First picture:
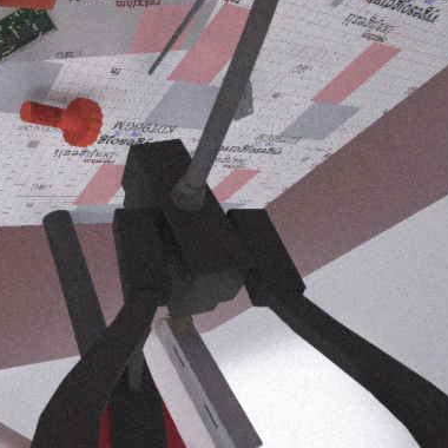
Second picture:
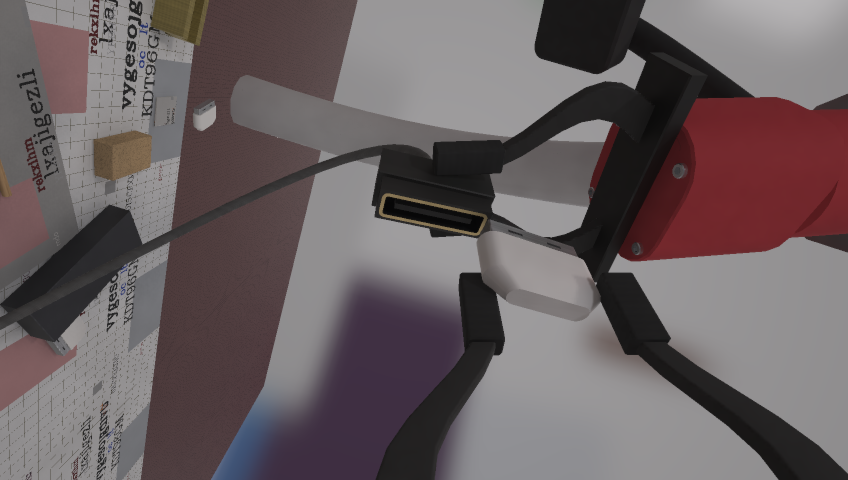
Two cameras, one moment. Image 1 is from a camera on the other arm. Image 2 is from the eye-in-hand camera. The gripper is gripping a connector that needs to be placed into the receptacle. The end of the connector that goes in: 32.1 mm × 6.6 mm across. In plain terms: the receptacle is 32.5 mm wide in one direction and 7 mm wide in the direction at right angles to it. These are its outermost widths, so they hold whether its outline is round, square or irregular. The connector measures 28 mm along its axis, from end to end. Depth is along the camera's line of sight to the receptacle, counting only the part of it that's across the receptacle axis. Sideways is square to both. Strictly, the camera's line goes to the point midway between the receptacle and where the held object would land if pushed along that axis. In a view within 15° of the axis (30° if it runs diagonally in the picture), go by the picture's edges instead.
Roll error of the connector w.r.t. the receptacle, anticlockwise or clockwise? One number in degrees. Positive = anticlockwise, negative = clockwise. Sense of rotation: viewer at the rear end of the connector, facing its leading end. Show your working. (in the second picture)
Across its leading end, its midline runs from (483, 226) to (568, 253)
Matched to the receptacle, that would run from (481, 230) to (571, 249)
So it's rolled about 7° clockwise
=> -7
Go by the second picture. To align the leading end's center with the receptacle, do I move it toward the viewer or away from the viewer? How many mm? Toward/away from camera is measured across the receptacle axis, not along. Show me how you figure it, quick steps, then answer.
The second picture: leading end at (527, 240), receptacle at (433, 215)
The first picture: leading end at (210, 375), receptacle at (164, 252)
Let g be the gap along the axis, d the offset away from the second picture's camera, and s the offset to the right in the second picture
s ≈ 28.2 mm
In the second picture it looks 9.4 mm out along the axis: 0.59 g + 0.79 d - 0.15 s = 9.4
In the first picture it looks 20.3 mm across the axis (right is positive): 0.98 d + 0.22 s = 20.3
Solving: g = 3.8 mm, d = 14.4 mm
=> 14.4 mm toward
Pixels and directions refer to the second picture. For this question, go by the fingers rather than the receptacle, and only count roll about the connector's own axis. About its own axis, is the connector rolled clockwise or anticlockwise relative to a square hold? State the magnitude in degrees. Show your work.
Across its leading end, its midline runs from (483, 226) to (568, 253)
Square in the fingers, that would run from (478, 240) to (576, 240)
So it's rolled about 21° clockwise
=> 21° clockwise
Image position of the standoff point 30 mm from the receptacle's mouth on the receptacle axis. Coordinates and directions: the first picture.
(142, 302)
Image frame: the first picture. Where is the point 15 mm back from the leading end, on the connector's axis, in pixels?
(192, 395)
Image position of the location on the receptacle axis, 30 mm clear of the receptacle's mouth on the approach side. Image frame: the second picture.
(436, 282)
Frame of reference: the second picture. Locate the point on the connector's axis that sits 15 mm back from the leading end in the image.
(537, 272)
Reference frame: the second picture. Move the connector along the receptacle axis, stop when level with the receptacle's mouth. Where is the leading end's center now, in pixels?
(524, 232)
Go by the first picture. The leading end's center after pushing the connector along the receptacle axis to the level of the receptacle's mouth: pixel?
(215, 370)
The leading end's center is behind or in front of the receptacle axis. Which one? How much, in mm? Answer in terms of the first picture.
20.9 mm in front
